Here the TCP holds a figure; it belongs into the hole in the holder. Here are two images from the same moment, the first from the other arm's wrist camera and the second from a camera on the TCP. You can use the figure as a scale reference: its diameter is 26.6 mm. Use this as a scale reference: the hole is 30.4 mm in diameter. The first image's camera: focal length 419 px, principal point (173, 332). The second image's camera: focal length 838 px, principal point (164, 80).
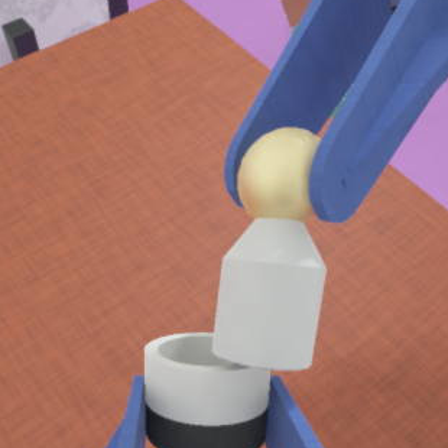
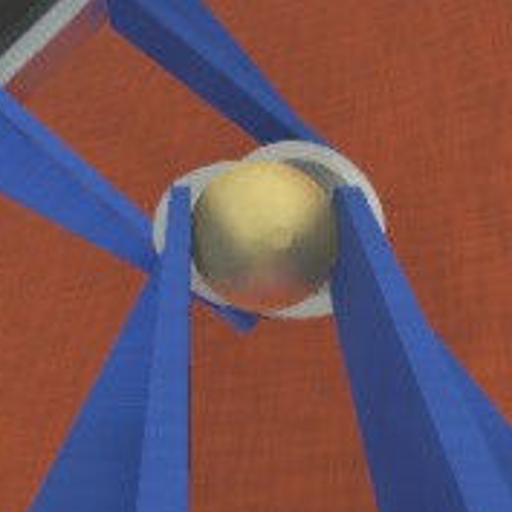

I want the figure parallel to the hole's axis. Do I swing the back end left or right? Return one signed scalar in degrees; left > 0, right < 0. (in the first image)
5
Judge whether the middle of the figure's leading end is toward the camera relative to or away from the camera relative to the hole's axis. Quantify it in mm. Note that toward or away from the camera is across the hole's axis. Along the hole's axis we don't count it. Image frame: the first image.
Toward, 11.4 mm
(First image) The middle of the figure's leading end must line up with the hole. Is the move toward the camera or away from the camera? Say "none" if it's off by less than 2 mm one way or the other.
Away
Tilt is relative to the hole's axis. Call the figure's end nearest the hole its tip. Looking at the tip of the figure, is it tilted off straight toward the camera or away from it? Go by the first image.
Toward
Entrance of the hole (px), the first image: (207, 349)
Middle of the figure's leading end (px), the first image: (260, 357)
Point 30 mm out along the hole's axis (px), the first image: (209, 249)
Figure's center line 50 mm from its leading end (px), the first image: (286, 165)
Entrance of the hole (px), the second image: (299, 226)
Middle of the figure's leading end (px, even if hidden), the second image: (214, 229)
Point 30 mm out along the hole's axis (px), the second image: (340, 207)
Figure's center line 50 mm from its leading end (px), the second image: (267, 235)
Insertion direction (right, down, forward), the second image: [-0.10, 0.29, 0.95]
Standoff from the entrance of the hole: 1.8 mm
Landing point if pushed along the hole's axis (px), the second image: (213, 230)
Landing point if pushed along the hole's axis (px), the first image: (259, 364)
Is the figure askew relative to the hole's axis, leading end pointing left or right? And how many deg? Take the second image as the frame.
0 degrees
